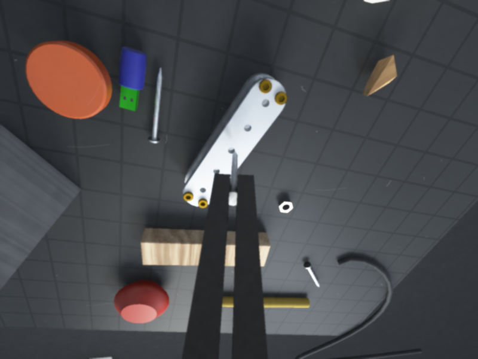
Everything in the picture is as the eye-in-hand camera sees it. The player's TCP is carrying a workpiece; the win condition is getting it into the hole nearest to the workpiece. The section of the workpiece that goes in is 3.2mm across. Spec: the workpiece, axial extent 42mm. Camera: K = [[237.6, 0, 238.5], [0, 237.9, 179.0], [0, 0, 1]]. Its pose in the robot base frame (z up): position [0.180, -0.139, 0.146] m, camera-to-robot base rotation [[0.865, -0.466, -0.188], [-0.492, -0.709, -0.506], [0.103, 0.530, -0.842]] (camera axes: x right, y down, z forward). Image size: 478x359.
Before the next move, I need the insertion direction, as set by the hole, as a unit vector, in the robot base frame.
[0.00, 0.00, -1.00]
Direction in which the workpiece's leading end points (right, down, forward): [0.01, -0.56, 0.83]

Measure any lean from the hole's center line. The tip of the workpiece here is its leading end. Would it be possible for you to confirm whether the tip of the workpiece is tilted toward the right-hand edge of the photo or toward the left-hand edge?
It is tilted toward the right-hand edge.

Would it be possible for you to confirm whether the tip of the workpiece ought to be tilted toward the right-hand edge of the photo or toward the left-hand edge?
It ought to be tilted toward the left-hand edge.
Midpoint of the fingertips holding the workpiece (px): (233, 182)

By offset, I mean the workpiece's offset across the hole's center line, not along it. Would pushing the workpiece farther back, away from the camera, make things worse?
No

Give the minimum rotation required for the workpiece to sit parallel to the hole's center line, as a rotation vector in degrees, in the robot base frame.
[1, 7, 0]

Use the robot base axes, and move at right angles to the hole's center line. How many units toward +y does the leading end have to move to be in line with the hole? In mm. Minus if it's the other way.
0
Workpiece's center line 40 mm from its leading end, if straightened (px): (243, 192)
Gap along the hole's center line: 4 mm
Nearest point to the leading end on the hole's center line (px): (232, 153)
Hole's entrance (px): (231, 150)
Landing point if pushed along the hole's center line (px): (234, 148)
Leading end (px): (235, 151)
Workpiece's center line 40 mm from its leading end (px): (233, 195)

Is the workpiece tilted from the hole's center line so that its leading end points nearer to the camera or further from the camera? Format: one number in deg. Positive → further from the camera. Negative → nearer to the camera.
-1
